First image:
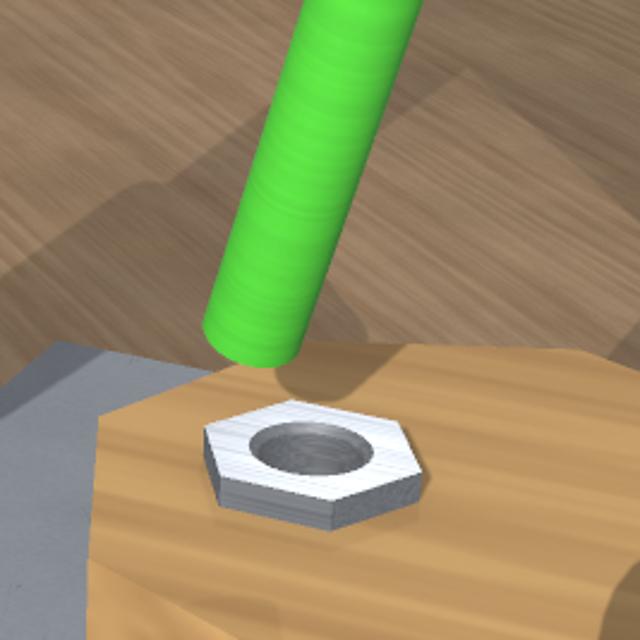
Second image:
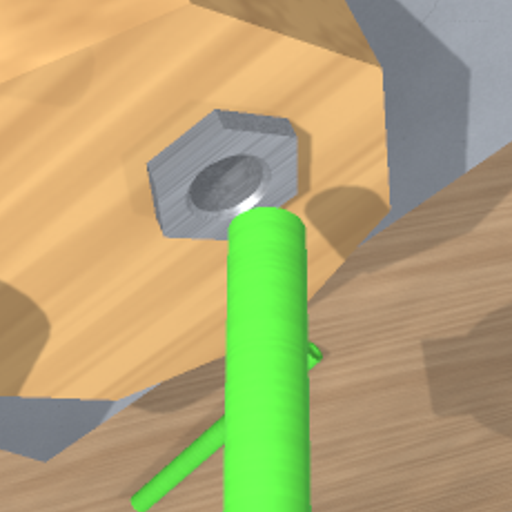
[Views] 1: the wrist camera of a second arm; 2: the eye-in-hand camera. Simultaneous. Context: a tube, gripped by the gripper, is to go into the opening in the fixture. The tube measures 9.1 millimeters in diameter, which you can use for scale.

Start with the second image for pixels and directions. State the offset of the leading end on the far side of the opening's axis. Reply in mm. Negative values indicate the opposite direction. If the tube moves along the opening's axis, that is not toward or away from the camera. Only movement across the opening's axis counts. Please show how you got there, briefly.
The second image: leading end at (267, 232), opening at (228, 188)
The first image: leading end at (251, 333), opening at (311, 448)
Let g be the gap along the axis, d the offset away from the second image's camera, and s the offset to the right in the second image
s ≈ 2.0 mm
In the second image it looks 6.2 mm out along the axis: 0.8 g + 0.6 d - 0.01 s = 6.2
In the first image it looks -5.9 mm across the axis (right is positive): 0.57 d - 0.82 s = -5.9
Solving: g = 13.4 mm, d = -7.5 mm
Answer: -7.5
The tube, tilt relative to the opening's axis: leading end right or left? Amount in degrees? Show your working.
Leading end at (267, 232)
30 mm back along its center line: (267, 465)
If it were straight, that would be at (367, 451)
The difference has a component of 96.5 px left
At about 9.51 px/mm, that's 96.5 / 9.51 = 10.1 mm
Its back end leans asin(10.1 / 30) = 20° that way, so its leading end points right
Answer: 20° right
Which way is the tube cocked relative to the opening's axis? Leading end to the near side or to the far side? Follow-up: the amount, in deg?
7° to the far side
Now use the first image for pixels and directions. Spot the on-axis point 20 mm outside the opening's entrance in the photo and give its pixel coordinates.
(323, 249)
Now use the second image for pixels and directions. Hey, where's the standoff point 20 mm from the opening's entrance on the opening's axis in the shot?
(286, 315)
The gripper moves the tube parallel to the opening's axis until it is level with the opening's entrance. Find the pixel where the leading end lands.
(227, 146)
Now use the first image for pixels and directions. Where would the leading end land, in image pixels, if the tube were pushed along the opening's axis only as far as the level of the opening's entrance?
(245, 467)
